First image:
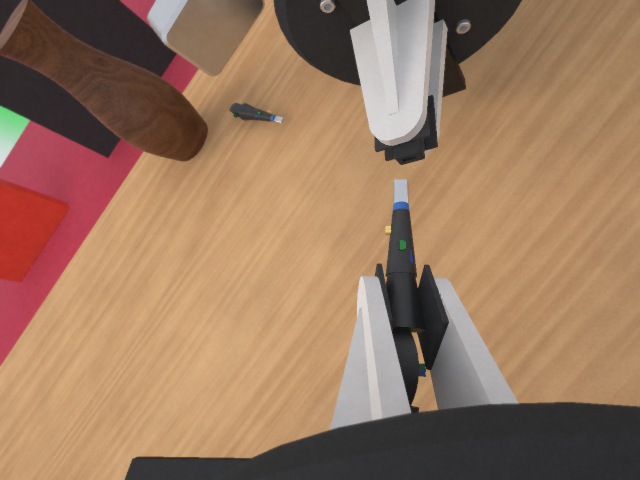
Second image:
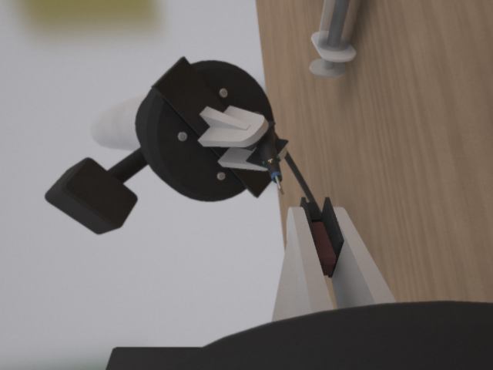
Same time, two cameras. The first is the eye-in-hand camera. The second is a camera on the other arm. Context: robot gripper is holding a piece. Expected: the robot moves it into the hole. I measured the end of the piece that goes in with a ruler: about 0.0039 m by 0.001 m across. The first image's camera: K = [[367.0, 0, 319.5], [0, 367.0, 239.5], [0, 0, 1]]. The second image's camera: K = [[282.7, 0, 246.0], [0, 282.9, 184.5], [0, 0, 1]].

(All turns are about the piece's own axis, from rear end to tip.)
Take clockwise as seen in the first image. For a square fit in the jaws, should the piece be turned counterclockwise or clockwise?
Clockwise
